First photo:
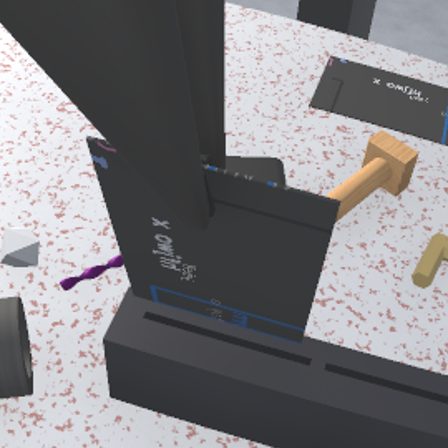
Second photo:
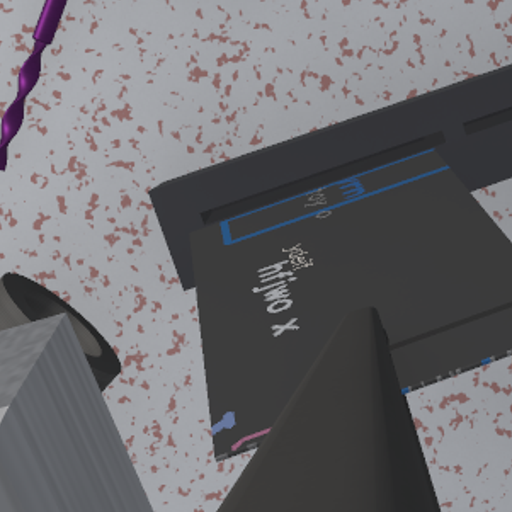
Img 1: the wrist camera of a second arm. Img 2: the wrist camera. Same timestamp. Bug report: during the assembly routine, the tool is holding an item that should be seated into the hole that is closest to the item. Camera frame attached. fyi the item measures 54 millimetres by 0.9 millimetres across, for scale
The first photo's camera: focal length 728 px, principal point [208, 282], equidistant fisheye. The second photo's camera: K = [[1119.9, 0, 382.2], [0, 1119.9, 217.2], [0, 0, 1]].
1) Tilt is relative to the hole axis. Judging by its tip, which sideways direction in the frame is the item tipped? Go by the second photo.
Left
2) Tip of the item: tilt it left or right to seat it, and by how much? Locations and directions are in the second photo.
Right by 6°
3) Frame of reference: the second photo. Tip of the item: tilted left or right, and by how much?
Left by 6°
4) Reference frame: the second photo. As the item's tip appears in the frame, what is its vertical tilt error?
Tip tilted up
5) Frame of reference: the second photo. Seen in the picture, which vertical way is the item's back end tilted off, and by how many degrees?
Down, 15°
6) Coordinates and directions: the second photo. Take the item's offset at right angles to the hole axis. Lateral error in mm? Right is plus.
-2.9 mm
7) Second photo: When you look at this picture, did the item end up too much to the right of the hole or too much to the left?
left
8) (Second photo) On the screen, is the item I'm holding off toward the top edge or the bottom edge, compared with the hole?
bottom
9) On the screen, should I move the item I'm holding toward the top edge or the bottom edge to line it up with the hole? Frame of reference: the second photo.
top
